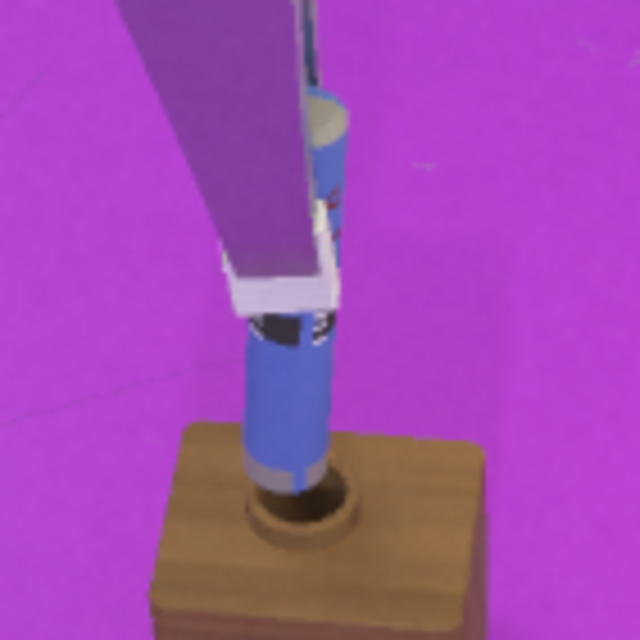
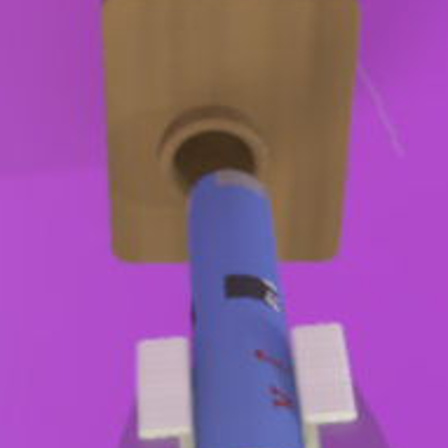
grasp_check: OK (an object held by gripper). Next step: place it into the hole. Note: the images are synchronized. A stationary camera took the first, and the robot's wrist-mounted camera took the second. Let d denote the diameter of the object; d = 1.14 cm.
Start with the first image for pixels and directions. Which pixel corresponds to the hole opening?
[302, 488]
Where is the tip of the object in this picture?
[284, 468]
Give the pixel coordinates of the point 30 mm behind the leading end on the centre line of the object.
[291, 314]
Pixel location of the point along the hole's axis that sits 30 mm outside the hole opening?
[290, 334]
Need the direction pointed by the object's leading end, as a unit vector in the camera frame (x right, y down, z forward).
[-0.15, 0.60, 0.79]
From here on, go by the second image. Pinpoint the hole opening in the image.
[213, 170]
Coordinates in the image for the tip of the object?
[227, 203]
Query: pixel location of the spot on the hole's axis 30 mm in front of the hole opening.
[222, 293]
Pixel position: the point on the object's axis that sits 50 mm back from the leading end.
[246, 410]
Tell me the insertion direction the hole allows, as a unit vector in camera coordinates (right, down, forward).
[-0.06, -0.65, 0.75]
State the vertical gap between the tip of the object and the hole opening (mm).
5.7 mm
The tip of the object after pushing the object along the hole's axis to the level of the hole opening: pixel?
[225, 182]
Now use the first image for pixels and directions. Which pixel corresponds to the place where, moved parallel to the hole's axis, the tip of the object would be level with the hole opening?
[286, 496]
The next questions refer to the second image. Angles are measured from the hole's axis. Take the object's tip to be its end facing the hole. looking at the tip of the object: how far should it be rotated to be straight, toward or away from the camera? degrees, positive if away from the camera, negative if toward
-5.0°
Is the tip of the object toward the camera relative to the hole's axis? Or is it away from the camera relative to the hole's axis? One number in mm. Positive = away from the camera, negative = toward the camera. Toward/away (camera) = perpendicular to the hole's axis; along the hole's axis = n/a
+2.0
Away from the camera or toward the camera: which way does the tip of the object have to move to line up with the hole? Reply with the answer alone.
toward
